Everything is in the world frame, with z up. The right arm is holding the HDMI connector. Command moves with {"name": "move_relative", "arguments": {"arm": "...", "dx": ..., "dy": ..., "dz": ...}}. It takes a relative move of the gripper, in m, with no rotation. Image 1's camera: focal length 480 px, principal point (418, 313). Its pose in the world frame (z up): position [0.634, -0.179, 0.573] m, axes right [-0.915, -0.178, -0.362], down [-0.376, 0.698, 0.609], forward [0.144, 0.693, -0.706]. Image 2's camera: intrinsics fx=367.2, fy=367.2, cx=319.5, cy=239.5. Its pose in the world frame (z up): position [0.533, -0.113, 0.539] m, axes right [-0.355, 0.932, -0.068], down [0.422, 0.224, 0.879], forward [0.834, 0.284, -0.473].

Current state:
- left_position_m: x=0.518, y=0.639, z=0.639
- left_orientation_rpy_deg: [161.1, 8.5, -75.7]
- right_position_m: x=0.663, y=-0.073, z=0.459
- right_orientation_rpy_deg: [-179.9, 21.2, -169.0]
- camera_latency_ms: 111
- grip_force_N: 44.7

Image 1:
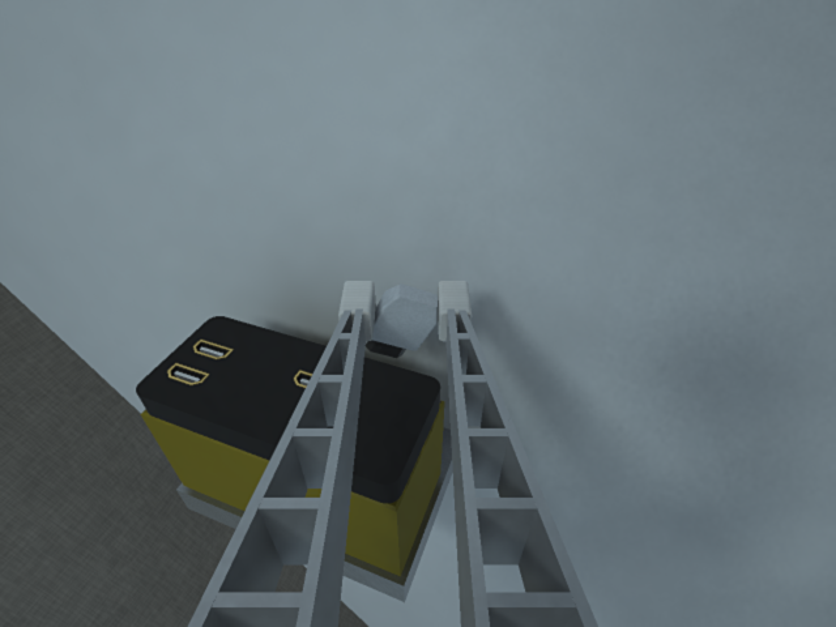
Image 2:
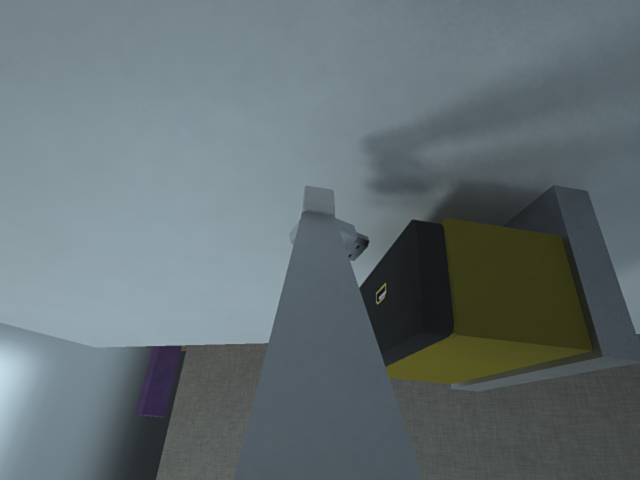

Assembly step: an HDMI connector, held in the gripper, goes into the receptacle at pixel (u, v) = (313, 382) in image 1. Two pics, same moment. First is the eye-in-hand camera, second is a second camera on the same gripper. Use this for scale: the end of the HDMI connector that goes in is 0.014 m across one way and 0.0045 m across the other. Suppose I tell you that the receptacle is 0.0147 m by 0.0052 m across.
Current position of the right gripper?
x=0.663, y=-0.073, z=0.459
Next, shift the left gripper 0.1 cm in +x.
{"name": "move_relative", "arguments": {"arm": "left", "dx": 0.001, "dy": 0.000, "dz": 0.000}}
